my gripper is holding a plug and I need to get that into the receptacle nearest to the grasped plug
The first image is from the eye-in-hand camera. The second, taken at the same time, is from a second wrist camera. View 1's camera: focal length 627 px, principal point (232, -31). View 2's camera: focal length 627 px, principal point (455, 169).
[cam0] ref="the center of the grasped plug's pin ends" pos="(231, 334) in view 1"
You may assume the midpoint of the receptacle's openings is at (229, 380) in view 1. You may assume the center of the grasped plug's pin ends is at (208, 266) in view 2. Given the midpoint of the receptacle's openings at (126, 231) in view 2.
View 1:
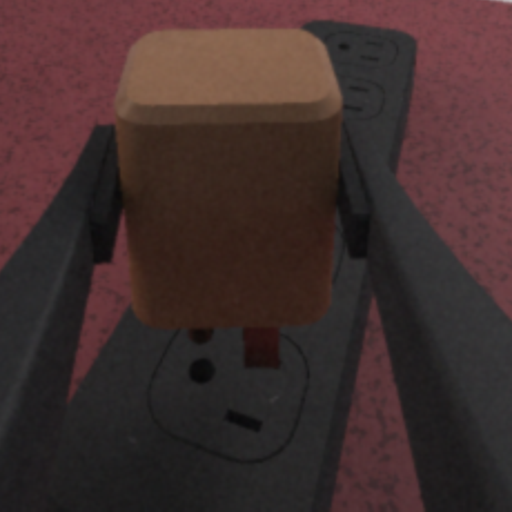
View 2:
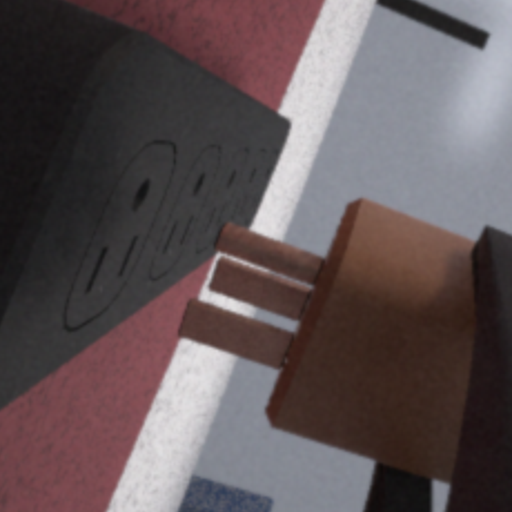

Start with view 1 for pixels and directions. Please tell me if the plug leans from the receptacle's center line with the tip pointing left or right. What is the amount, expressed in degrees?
0°
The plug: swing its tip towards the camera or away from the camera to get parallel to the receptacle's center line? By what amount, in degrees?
0°
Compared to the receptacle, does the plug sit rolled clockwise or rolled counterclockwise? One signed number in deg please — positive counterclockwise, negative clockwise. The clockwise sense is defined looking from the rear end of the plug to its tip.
21
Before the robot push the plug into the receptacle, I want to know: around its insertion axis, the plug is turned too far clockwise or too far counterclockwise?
Too far counterclockwise
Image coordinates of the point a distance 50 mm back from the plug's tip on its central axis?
(228, 107)
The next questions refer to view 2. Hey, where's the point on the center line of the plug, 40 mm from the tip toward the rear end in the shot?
(445, 351)
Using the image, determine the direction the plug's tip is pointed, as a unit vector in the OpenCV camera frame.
[-0.91, -0.37, -0.16]
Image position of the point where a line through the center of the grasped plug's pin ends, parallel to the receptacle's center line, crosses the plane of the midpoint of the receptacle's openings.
(123, 237)
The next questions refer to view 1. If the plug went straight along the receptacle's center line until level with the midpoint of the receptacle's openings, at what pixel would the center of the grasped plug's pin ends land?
(232, 383)
